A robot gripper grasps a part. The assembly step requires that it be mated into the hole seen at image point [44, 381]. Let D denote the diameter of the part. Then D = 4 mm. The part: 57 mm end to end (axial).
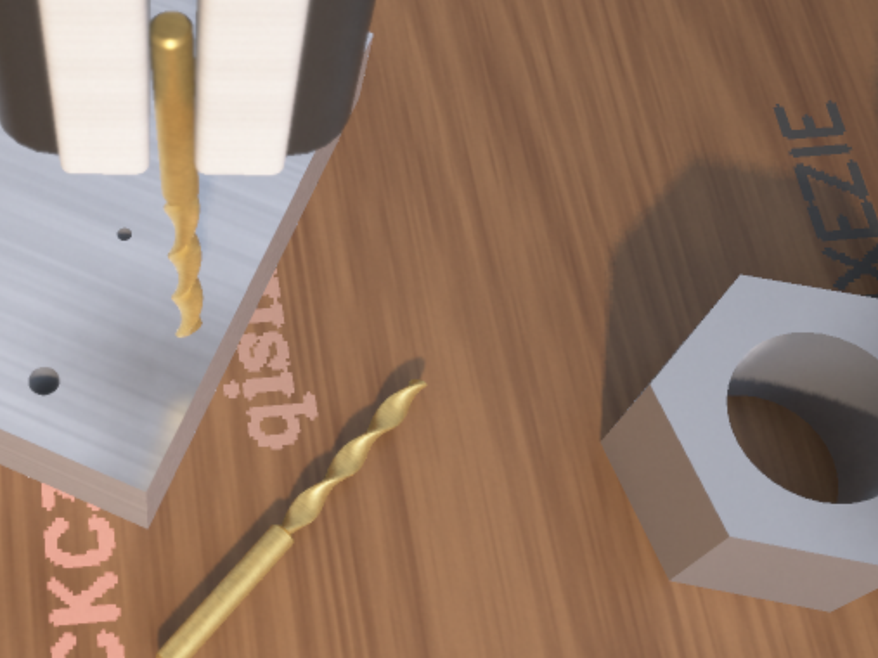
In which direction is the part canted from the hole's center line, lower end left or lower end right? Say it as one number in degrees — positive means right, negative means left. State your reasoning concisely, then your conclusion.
Lower end at [188, 328]
50 mm back along its center line: [173, 75]
If it were straight, that would be at [198, 74]
The difference has a component of 24.9 px left
At about 10.87 px/mm, that's 24.9 / 10.87 = 2.3 mm
Its tail end leans asin(2.3 / 50) = 3° that way, so its lower end points right
Final answer: 3
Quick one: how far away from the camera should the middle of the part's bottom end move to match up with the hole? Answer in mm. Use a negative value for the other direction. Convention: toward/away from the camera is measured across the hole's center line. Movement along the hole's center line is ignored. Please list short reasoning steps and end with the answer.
Lower end at [188, 328], hole at [44, 381]
Gap along the axis ≈ 10.7 mm
Pushed straight in, it lands at [187, 364]
Its miss has a component of 4.3 px away from the camera
Scale that way ≈ 6.59 px/mm
Offset = 4.3 / 6.59 = 0.7 mm
Final answer: -0.7
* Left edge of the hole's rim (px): [28, 382]
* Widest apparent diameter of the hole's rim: 32 px
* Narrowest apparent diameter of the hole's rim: 28 px
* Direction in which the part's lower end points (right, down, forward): [0.05, 0.37, 0.93]
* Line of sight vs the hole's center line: 26°
